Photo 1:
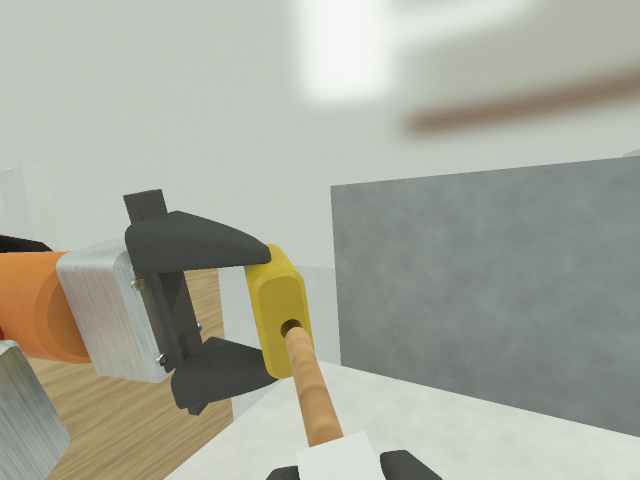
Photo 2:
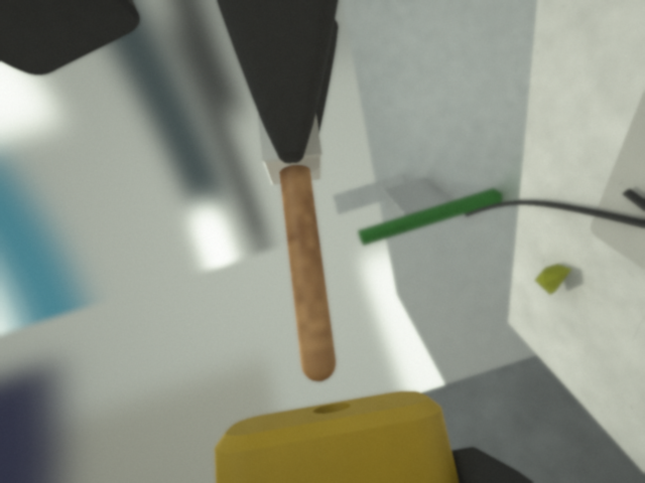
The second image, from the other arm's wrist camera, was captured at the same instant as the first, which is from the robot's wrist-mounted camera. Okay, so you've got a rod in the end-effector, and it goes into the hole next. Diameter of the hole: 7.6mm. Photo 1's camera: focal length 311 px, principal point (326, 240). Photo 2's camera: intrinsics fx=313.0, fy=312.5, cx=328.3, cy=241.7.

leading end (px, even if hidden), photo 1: (295, 332)
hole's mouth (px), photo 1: (291, 329)
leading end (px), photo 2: (320, 381)
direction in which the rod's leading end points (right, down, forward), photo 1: [-0.25, -0.26, 0.93]
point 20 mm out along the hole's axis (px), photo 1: (306, 363)
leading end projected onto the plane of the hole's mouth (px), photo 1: (291, 325)

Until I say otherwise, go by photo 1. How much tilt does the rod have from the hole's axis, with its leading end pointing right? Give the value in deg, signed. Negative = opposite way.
+5

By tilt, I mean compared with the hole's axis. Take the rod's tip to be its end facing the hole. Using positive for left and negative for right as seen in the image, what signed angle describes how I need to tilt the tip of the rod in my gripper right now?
5°
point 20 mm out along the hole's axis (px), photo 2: (317, 307)
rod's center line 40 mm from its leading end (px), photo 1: (324, 435)
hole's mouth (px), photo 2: (331, 408)
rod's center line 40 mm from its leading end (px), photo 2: (298, 198)
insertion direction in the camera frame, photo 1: [-0.32, -0.23, 0.92]
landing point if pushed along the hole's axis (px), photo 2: (324, 408)

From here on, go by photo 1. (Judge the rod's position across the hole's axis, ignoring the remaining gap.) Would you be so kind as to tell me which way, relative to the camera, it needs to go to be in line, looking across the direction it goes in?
Away from the camera

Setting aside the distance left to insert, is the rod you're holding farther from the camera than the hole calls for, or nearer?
Nearer
